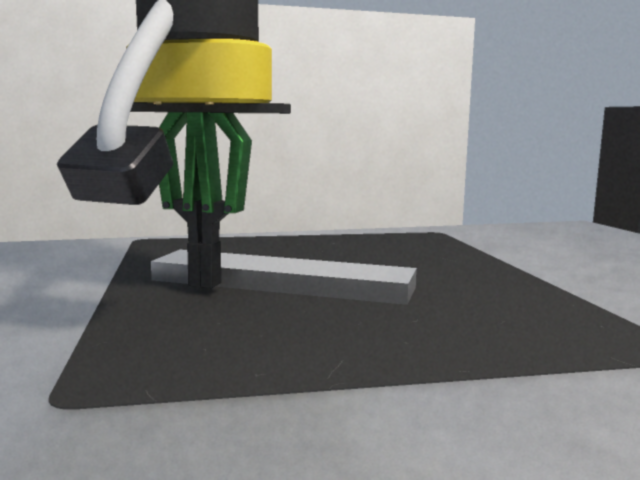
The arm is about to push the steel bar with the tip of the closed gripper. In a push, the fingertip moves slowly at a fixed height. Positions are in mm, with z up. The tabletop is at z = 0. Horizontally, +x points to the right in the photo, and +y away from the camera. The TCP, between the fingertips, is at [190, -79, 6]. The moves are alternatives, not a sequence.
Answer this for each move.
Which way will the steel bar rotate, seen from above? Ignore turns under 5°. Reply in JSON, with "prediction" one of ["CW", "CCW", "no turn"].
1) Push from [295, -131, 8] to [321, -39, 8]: {"prediction": "CCW"}
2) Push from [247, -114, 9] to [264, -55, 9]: {"prediction": "CCW"}
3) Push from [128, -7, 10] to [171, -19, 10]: {"prediction": "no turn"}
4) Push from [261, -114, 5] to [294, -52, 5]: {"prediction": "CCW"}
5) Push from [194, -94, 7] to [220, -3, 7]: {"prediction": "CW"}
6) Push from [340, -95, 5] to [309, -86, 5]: {"prediction": "no turn"}
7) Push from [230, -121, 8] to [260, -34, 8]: {"prediction": "CCW"}
